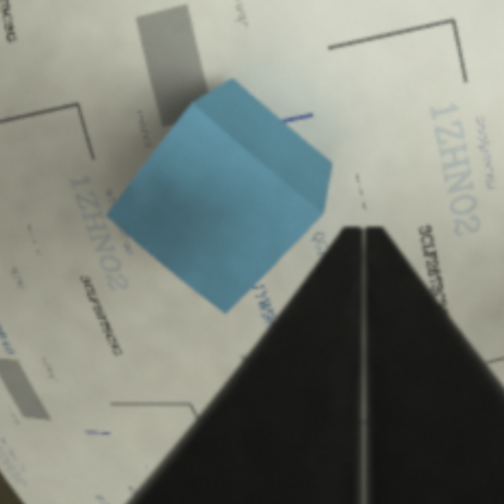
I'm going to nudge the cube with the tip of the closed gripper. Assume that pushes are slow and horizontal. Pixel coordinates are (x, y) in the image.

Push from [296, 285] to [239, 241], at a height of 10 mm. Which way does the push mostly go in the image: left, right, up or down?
left

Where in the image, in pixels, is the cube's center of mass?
[227, 189]

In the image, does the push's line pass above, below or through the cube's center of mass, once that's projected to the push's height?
Below it

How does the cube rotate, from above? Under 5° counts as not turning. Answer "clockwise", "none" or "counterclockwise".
clockwise
